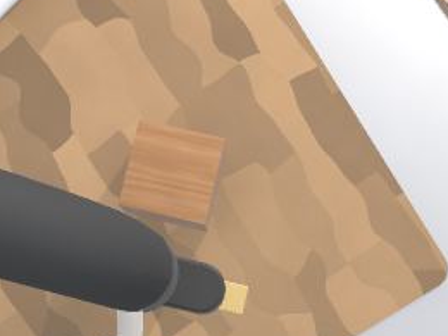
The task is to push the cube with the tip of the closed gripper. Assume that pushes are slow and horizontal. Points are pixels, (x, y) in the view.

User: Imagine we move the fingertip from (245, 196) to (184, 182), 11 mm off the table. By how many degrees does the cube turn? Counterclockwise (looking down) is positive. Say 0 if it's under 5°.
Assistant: 0

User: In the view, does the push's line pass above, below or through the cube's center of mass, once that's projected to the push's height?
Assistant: Through it

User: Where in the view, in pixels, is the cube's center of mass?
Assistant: (174, 176)
